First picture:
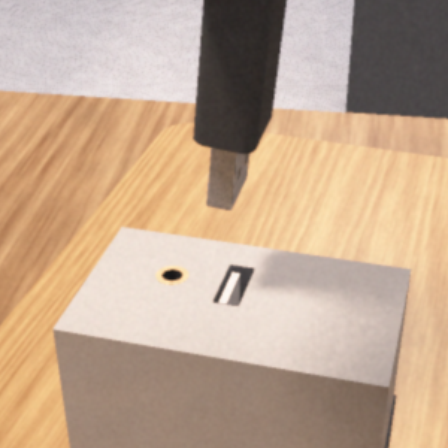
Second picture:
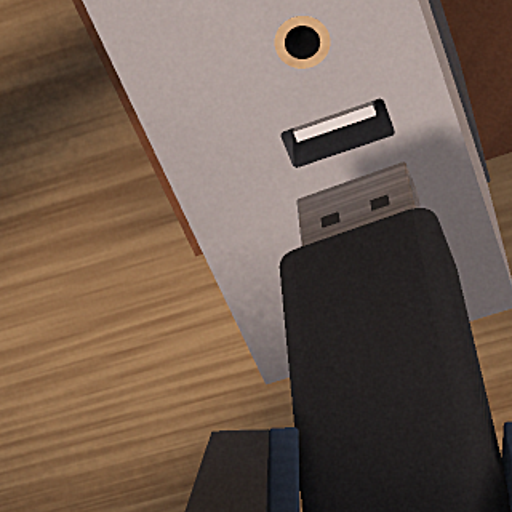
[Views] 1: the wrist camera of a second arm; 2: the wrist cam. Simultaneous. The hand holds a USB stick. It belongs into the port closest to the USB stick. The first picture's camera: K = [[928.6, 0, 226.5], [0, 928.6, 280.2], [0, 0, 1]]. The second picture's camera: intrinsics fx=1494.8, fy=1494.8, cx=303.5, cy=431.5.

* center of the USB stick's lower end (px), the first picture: [227, 192]
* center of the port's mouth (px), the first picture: [234, 284]
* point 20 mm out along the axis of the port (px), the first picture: [234, 189]
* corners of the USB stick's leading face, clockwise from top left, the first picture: [223, 173], [247, 178], [231, 212], [205, 206]
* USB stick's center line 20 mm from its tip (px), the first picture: [238, 85]
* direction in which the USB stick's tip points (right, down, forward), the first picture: [-0.09, 0.80, 0.59]
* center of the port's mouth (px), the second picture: [337, 133]
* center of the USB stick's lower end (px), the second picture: [357, 195]
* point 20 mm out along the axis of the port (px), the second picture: [347, 224]
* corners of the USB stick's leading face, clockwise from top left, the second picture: [295, 198], [404, 159], [418, 193], [310, 230]
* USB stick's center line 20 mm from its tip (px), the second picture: [377, 317]
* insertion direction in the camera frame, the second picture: [-0.03, -0.63, 0.78]
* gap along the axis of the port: 18 mm
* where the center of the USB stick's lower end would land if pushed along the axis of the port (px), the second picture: [347, 115]
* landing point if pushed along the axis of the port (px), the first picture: [227, 277]
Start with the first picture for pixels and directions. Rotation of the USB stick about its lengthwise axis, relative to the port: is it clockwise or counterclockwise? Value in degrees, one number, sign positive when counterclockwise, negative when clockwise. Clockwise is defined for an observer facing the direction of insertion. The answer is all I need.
1
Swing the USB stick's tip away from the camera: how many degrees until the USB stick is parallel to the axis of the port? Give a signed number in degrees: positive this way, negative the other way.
-1
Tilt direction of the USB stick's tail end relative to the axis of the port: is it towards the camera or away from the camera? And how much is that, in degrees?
1° towards
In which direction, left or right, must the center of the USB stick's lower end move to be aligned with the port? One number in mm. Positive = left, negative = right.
-1
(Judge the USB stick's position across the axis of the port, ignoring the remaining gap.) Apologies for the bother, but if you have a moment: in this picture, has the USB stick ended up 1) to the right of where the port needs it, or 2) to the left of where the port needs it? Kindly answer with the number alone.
2
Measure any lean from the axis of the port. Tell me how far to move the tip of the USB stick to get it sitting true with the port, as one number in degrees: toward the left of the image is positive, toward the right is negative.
-5°
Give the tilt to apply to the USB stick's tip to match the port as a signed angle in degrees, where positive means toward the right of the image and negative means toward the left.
+5°
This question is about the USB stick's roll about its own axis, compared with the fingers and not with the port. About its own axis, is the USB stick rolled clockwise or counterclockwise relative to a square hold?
counterclockwise
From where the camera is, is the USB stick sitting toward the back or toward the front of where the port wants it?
back
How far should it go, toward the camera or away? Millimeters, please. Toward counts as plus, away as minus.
+2 mm
